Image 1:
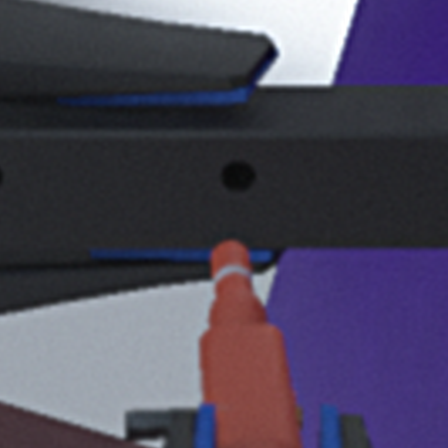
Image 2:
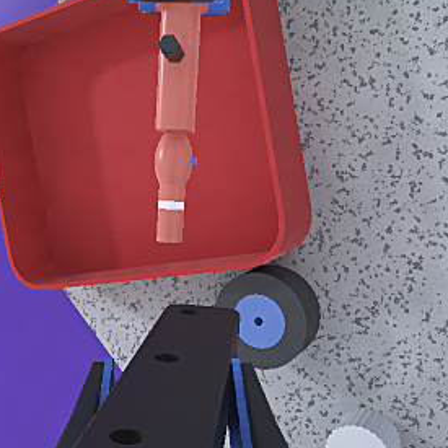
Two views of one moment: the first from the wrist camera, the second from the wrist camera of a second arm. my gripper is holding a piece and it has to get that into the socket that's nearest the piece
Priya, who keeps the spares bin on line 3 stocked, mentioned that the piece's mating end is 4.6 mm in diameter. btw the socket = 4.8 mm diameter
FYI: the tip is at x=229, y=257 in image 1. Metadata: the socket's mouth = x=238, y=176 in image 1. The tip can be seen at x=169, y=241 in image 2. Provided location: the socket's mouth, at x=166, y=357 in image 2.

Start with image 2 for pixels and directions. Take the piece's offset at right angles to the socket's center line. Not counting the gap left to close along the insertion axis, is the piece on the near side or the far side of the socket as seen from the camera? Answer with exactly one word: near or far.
near
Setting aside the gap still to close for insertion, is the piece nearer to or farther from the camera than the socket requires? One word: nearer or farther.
nearer
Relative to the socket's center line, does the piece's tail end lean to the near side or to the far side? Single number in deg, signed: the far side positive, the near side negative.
4
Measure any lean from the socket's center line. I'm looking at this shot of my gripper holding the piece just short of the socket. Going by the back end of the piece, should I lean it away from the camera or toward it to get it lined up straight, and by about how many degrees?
Toward the camera, 4°
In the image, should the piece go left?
No
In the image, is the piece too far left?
Yes
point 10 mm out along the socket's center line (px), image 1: x=238, y=212
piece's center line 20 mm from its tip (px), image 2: x=175, y=129
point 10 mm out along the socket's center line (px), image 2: x=169, y=305
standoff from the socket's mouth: 22.0 mm
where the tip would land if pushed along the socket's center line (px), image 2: x=163, y=359
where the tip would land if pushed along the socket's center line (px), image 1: x=230, y=173
